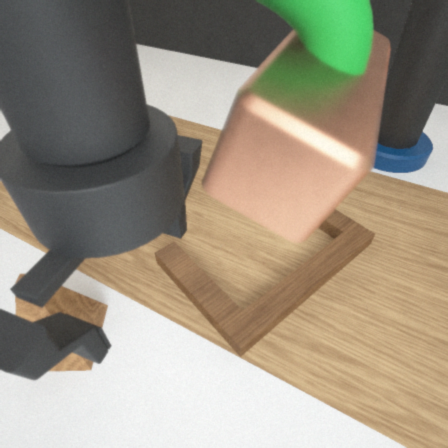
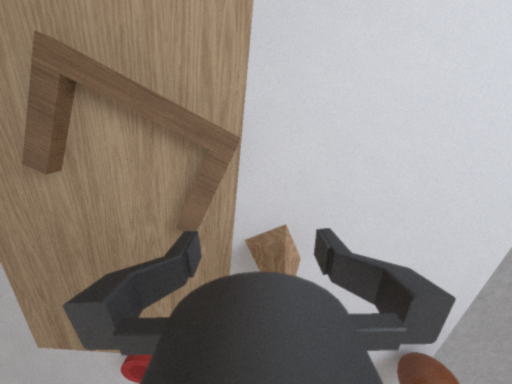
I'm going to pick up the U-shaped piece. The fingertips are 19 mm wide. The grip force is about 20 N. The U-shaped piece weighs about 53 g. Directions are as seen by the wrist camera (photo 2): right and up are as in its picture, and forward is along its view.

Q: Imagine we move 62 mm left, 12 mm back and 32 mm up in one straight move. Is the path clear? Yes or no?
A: Yes

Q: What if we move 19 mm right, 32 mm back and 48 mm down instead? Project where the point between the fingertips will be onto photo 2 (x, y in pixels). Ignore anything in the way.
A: (301, 371)

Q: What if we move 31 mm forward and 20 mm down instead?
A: (257, 257)

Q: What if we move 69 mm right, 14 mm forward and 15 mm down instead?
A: (357, 258)

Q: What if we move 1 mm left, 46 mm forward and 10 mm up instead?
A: (256, 216)

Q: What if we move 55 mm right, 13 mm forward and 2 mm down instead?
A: (338, 240)

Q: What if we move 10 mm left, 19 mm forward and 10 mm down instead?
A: (243, 249)

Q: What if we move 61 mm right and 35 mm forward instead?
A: (333, 230)

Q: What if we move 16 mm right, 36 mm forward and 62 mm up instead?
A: (276, 153)
